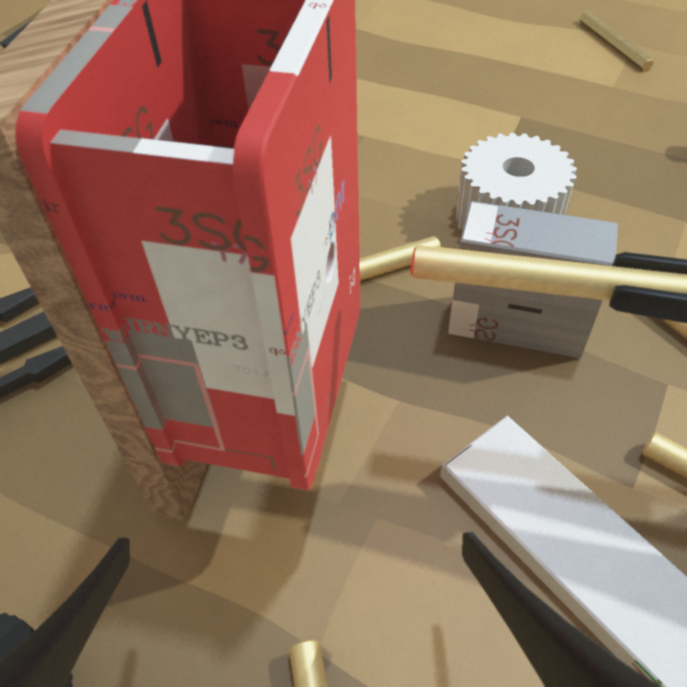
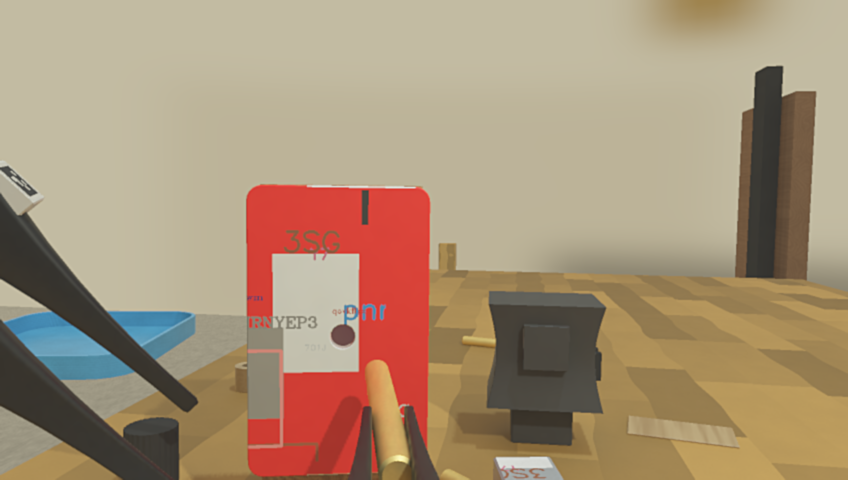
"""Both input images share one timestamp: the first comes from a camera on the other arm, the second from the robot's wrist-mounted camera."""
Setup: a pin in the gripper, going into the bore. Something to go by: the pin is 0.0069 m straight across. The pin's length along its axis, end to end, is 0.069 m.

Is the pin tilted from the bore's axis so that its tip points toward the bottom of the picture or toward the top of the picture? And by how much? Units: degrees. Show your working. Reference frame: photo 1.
Tip at (412, 260)
50 mm back along its center line: (659, 289)
If it were straight, that would be at (660, 293)
The difference has a component of 4.7 px toward the top of the picture
At about 5.03 px/mm, that's 4.7 / 5.03 = 0.9 mm
Its tail end leans asin(0.9 / 50) = 1° that way, so its tip points toward the bottom of the picture
Final answer: 1 degree down
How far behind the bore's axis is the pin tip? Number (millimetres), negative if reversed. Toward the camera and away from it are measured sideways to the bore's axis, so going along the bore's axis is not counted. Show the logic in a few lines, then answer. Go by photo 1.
Photo 1: tip at (412, 260), bore at (330, 262)
Photo 2: tip at (376, 370), bore at (342, 336)
Let g be the gap along the axis, d the offset away from photo 1's camera, and s the offset downward in photo 1
s ≈ -2.5 mm
In photo 1 it looks 17.0 mm out along the axis: 0.98 g + 0.19 d = 17.0
In photo 2 it looks 11.0 mm across the axis (right is positive): 0.78 d - 0.63 s = 11.0
Solving: g = 15.0 mm, d = 12.1 mm
Final answer: 12.1
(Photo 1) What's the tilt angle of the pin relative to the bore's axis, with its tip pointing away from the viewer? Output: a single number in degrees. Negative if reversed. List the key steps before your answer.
Tip at (412, 260)
50 mm back along its center line: (659, 289)
If it were straight, that would be at (660, 293)
The difference has a component of 1.3 px away from the viewer
At about 1.3 px/mm, that's 1.3 / 1.3 = 1.0 mm
Its tail end leans asin(1.0 / 50) = 1° that way, so its tip points toward the viewer
Final answer: -1
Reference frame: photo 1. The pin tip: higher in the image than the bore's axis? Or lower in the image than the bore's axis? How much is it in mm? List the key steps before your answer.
Tip at (412, 260), bore at (330, 262)
Gap along the axis ≈ 15.0 mm
Pushed straight in, it lands at (343, 251)
Its miss has a component of 12.0 px toward the top of the picture
Scale that way ≈ 4.88 px/mm
Offset = 12.0 / 4.88 = 2.5 mm
Final answer: 2.5 mm higher
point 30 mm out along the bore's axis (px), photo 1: (483, 282)
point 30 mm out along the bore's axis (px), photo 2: (339, 361)
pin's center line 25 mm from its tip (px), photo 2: (382, 397)
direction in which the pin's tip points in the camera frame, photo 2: [-0.13, -0.07, 0.99]
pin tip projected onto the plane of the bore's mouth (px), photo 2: (375, 357)
